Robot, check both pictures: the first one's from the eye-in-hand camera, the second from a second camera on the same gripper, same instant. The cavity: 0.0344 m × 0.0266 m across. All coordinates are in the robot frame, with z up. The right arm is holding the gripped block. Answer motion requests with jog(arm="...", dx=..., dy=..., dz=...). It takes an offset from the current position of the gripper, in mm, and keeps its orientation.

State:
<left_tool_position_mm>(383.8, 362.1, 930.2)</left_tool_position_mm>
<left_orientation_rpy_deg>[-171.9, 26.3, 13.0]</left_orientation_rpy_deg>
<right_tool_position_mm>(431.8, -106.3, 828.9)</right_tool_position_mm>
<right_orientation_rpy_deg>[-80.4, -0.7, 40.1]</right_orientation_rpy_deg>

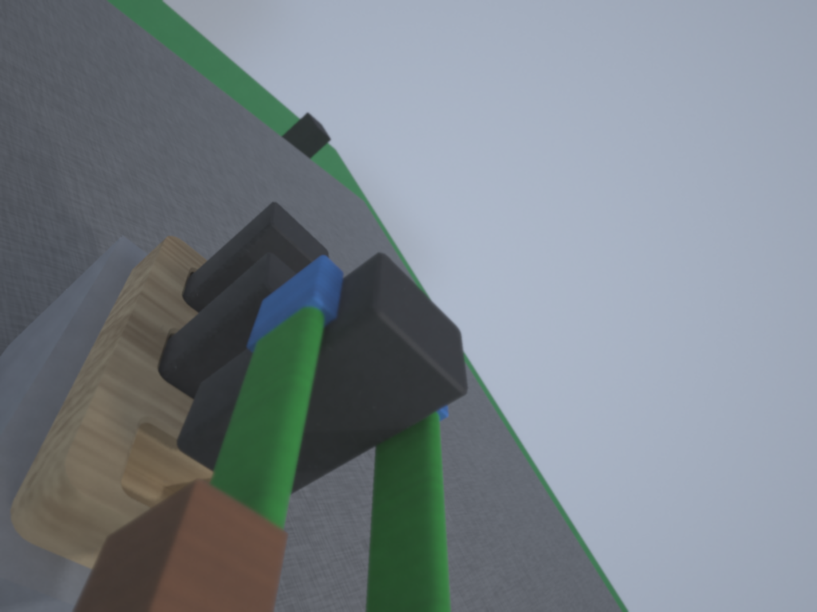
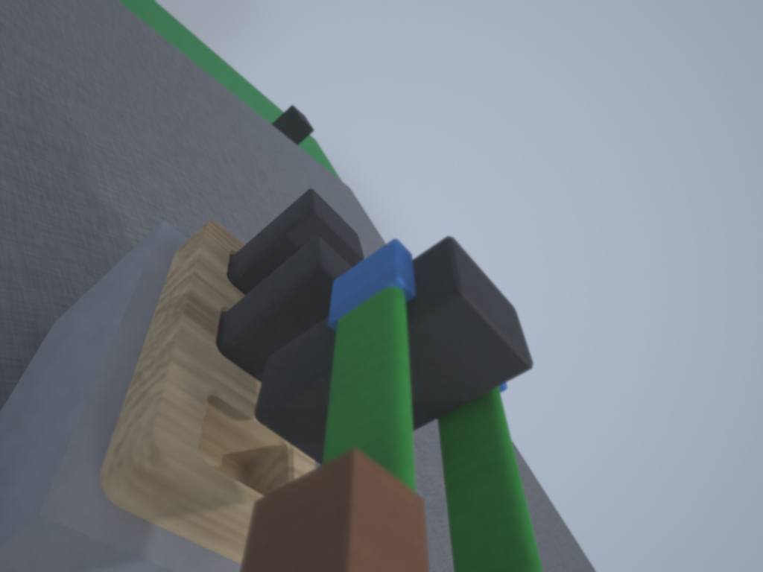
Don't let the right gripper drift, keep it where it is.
jog(arm="right", dx=0.0, dy=0.0, dz=0.0)
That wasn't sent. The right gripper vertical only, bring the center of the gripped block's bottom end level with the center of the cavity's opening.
jog(arm="right", dx=0.0, dy=0.0, dz=-20.2)
